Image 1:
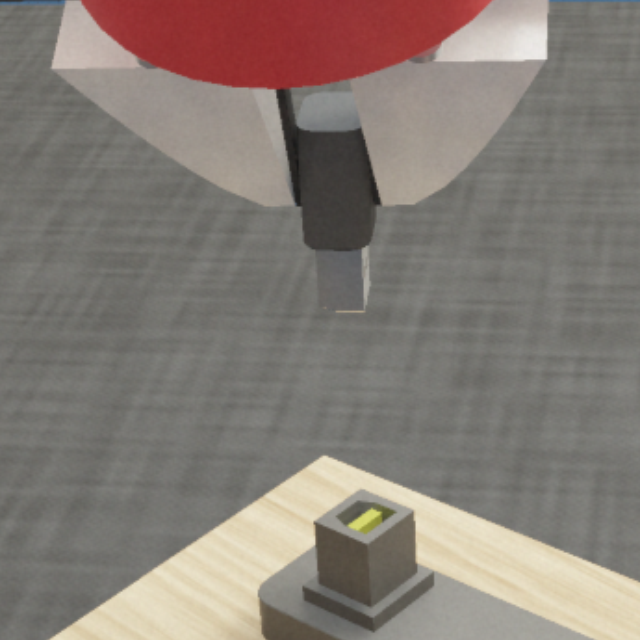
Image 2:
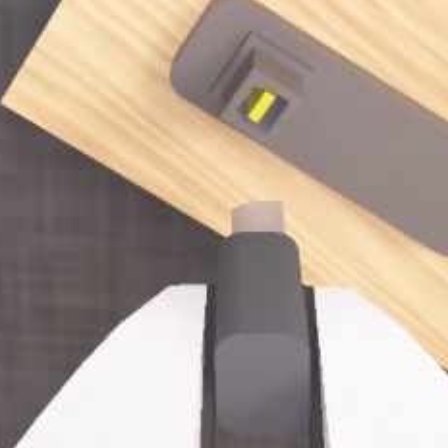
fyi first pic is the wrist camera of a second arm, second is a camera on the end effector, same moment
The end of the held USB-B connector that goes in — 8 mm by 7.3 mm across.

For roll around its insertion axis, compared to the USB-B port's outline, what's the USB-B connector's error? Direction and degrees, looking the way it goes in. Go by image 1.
Counterclockwise 34°

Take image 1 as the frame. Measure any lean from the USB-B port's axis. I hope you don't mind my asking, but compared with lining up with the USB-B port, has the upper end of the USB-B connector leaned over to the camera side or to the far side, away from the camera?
Camera side

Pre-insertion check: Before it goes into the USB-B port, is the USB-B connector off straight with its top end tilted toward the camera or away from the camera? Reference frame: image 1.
Its top end is tilted 2° toward the camera.

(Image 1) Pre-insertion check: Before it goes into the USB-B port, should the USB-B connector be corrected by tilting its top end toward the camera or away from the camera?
Its top end should be tilted 2° away from the camera.

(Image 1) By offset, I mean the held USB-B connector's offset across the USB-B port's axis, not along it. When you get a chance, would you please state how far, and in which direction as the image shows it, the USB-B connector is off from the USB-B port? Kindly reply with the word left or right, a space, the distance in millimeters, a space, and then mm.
left 1.1 mm

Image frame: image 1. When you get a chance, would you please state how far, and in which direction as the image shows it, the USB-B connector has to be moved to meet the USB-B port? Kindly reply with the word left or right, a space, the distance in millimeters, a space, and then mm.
right 1.1 mm

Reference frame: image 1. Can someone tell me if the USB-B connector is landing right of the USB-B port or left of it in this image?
It's landing left of it.

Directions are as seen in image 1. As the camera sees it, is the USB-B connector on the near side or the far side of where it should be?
the near side

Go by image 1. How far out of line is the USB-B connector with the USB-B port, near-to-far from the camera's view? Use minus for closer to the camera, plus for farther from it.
-0.7 mm
